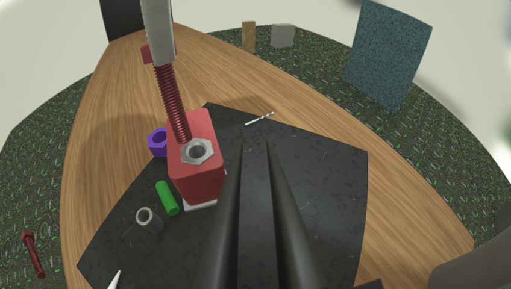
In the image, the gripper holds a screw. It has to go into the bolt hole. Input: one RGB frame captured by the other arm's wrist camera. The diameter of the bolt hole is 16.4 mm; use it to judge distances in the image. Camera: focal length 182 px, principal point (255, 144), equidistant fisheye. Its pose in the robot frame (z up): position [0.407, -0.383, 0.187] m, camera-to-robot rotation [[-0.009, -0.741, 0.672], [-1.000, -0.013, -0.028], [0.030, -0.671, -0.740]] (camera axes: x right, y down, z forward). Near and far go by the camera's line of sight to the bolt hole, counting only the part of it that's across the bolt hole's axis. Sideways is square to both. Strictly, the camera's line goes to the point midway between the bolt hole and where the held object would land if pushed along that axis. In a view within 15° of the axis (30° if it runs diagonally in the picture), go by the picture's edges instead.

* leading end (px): (184, 139)
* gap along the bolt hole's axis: 8 mm
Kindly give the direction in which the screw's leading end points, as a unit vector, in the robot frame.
[-0.18, -0.10, -0.98]
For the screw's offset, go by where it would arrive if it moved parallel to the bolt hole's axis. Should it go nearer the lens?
Yes
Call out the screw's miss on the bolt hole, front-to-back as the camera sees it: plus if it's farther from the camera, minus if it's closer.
+10 mm
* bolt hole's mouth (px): (196, 150)
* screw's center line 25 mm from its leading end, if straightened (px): (177, 118)
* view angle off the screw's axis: 59°
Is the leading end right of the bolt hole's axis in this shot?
no
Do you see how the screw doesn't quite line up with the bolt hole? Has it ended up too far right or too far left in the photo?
It's ended up too far left.
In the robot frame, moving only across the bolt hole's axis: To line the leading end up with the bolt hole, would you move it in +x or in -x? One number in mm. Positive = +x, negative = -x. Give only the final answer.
-6
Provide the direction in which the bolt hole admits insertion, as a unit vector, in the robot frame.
[0.00, 0.00, -1.00]
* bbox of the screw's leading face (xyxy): [177, 135, 192, 144]
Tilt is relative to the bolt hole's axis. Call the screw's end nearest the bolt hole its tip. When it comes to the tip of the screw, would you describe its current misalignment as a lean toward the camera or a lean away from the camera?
Toward
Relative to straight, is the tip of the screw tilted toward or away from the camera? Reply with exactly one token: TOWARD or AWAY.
TOWARD
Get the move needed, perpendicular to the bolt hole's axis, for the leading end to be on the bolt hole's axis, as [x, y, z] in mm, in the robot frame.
[-5.6, -10.7, 0.0]
